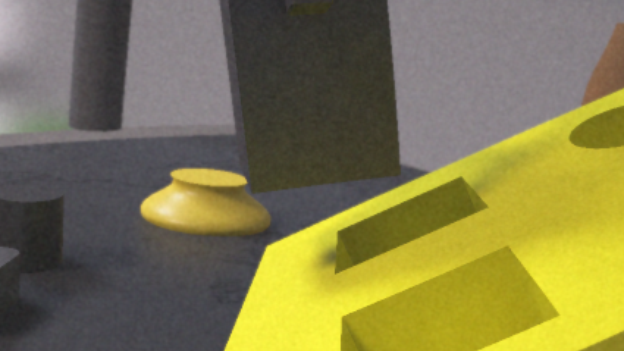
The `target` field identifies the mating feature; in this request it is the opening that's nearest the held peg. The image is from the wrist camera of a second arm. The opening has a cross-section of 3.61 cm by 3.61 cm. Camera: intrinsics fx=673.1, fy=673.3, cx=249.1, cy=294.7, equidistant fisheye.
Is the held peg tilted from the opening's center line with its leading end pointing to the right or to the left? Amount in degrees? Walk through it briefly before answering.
Leading end at (313, 169)
30 mm back along its center line: (300, 40)
If it were straight, that would be at (255, 53)
The difference has a component of 46.7 px to the right
At about 4.41 px/mm, that's 46.7 / 4.41 = 10.6 mm
Its tail end leans asin(10.6 / 30) = 21° that way, so its leading end points to the left
Final answer: 21° left

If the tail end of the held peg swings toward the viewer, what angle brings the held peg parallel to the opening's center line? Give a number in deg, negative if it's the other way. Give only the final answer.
-4

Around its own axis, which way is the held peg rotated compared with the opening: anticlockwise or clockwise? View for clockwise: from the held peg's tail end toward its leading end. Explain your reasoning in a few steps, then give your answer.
Across its leading end, its midline runs from (245, 178) to (380, 161)
Matched to the opening, that would run from (245, 175) to (382, 164)
So it's rolled about 13° anticlockwise
Final answer: anticlockwise

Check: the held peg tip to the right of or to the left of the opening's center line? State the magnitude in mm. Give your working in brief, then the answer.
Leading end at (313, 169), opening at (404, 220)
Gap along the axis ≈ 20.2 mm
Pushed straight in, it lands at (350, 245)
Its miss has a component of 59.5 px to the left
Scale that way ≈ 4.18 px/mm
Offset = 59.5 / 4.18 = 14.2 mm
Final answer: 14.2 mm left

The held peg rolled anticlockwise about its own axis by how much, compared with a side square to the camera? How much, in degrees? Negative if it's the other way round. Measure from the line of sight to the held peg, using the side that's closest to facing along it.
9

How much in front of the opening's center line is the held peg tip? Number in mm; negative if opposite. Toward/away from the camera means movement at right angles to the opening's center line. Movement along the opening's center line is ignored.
-0.1
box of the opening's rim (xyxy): [334, 176, 488, 274]
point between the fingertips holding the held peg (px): (294, 32)
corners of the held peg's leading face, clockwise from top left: (239, 165), (363, 150), (401, 175), (251, 193)
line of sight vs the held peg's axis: 78°
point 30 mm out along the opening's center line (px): (350, 105)
